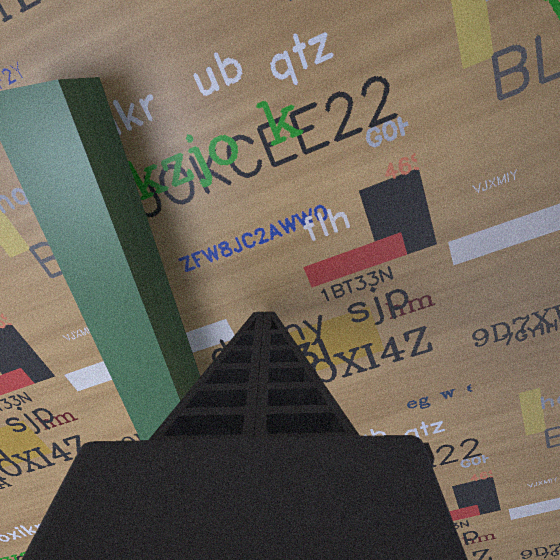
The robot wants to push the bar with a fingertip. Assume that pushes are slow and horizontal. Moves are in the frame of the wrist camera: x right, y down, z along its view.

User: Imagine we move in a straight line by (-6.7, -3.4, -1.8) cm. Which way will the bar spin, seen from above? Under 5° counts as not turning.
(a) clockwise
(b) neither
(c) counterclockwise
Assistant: c

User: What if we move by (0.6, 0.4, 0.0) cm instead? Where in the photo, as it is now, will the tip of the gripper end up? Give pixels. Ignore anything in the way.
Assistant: (277, 325)
